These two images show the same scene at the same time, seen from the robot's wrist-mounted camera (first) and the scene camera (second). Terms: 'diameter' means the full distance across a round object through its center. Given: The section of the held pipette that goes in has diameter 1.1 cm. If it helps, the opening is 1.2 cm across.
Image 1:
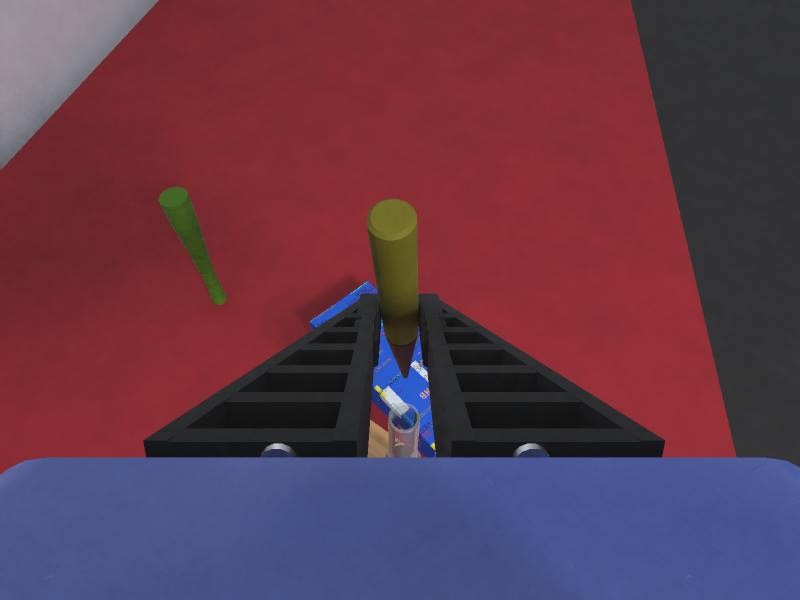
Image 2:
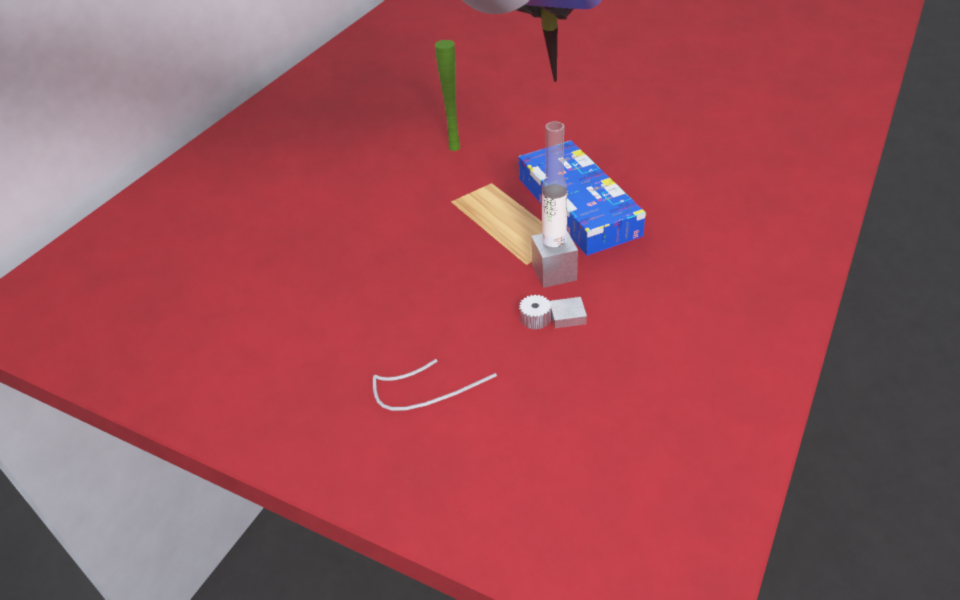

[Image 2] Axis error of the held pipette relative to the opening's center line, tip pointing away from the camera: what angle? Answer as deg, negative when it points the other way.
9
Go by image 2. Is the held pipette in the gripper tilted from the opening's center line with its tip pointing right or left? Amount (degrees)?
Right, 5°
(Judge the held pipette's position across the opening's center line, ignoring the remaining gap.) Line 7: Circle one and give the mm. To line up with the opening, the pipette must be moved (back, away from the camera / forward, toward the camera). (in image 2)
Forward, toward the camera, 0.9 mm
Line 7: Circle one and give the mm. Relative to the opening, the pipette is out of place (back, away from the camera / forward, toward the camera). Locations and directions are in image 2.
Back, away from the camera, 0.9 mm
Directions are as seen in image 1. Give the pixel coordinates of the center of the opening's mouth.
(404, 417)
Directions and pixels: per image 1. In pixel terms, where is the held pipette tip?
(405, 375)
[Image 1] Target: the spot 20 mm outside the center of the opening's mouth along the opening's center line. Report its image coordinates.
(404, 397)
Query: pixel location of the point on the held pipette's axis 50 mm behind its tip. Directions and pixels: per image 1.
(400, 325)
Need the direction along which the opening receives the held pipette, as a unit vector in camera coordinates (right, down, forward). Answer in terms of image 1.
[0.00, 0.60, 0.80]
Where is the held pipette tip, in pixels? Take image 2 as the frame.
(555, 81)
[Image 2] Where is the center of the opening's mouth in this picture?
(554, 126)
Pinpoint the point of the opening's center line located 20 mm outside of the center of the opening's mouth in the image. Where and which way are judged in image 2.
(554, 103)
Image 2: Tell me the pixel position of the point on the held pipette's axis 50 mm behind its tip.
(549, 22)
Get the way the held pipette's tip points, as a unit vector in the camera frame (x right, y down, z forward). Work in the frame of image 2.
[0.15, 0.62, 0.77]
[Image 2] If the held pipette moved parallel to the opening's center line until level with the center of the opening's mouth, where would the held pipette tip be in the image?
(555, 125)
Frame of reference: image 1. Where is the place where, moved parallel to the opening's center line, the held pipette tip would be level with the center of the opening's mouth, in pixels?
(404, 415)
